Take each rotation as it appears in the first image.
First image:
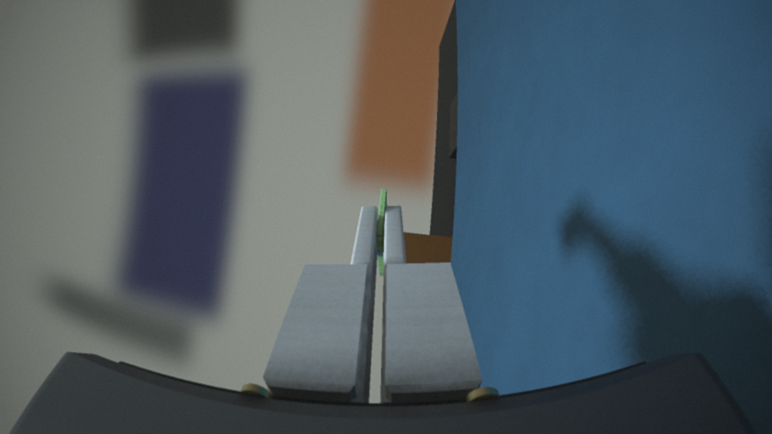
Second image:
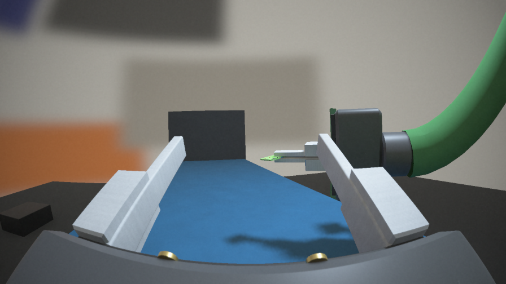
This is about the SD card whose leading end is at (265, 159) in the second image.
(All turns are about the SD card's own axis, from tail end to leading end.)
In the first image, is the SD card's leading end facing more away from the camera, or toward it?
away
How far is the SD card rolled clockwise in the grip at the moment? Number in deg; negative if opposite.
4
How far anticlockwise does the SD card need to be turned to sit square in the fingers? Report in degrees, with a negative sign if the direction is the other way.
4
